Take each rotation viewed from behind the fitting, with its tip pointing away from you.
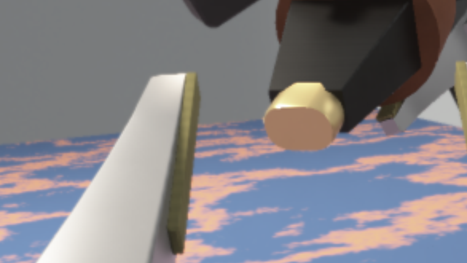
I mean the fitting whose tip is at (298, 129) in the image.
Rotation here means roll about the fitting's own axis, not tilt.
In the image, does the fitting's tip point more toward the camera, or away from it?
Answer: toward

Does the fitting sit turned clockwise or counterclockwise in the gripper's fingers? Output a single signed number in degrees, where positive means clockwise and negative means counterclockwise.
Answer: -19

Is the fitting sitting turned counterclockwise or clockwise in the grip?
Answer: counterclockwise
